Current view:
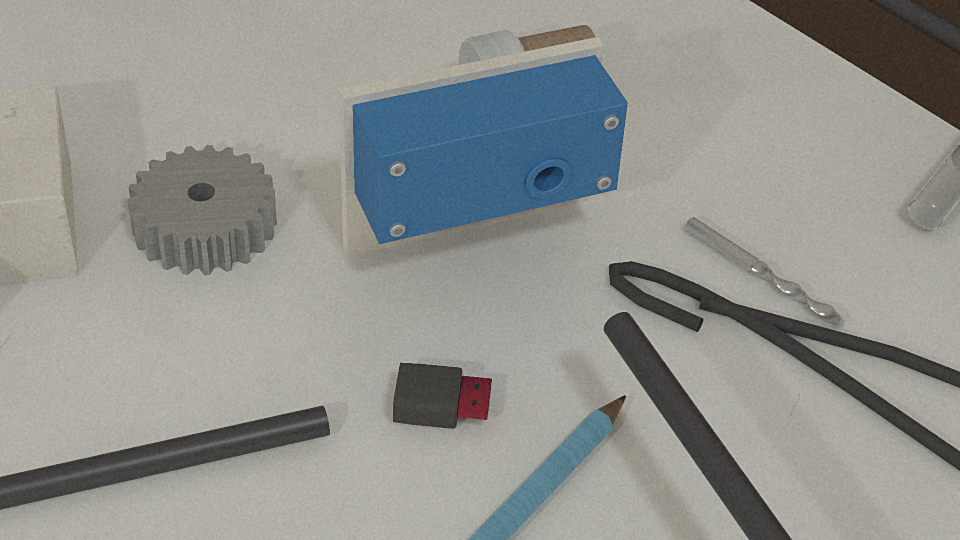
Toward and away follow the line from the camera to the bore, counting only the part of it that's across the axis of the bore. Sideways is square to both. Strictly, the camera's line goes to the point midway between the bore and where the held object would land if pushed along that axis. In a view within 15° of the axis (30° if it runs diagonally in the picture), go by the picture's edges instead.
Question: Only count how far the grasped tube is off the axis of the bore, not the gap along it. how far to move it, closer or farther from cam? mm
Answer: closer, 1.8 mm
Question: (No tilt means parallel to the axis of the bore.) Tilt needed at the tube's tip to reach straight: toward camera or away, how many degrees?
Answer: Away, 2°
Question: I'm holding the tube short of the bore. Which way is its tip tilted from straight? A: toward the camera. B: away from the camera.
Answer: A
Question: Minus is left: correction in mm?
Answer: 4.5 mm
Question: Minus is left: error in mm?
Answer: -4.5 mm
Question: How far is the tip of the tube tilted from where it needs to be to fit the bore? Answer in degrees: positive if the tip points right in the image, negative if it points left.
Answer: -4°
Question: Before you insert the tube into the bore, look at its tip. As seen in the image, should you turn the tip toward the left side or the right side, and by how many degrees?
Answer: The right side, 4 degrees
